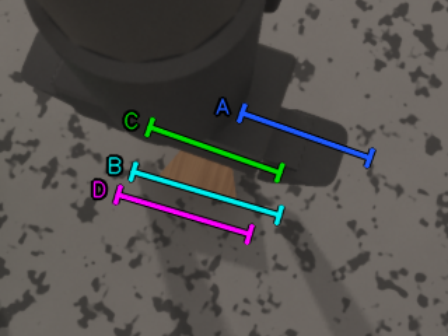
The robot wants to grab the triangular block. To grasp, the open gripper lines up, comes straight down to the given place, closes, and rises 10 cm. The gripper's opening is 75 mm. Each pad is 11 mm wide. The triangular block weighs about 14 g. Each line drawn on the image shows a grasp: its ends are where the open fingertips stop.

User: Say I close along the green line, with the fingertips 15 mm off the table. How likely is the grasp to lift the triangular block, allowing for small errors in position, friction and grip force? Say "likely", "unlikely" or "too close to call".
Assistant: likely
